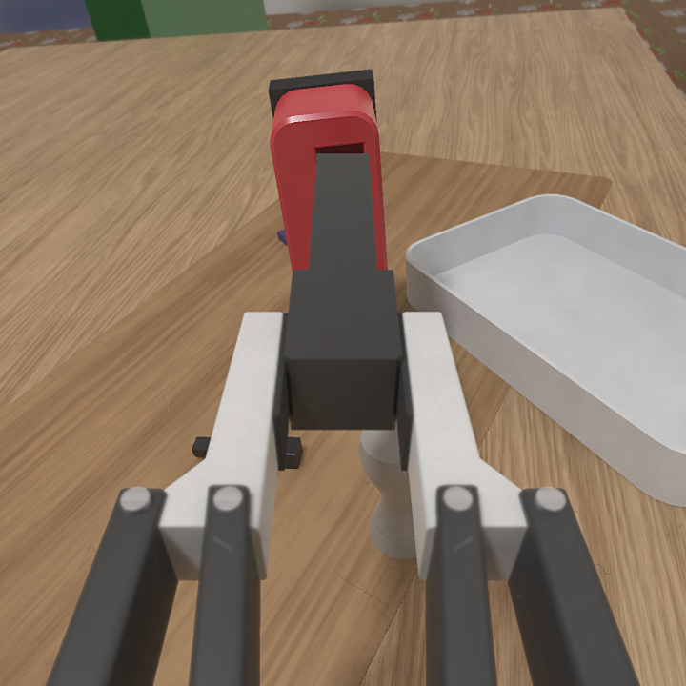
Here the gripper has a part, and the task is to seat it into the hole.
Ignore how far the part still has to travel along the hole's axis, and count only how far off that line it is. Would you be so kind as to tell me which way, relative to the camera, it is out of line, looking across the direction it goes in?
Toward the camera
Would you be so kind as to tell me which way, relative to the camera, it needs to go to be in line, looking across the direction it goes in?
Away from the camera
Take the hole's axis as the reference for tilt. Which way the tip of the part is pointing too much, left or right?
It points too much to the right.
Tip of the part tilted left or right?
Right
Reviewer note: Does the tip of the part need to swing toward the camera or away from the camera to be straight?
The tip needs to swing 3.1° away from the camera.
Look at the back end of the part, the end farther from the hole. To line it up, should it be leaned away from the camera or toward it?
Toward it
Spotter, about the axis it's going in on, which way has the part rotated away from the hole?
Clockwise
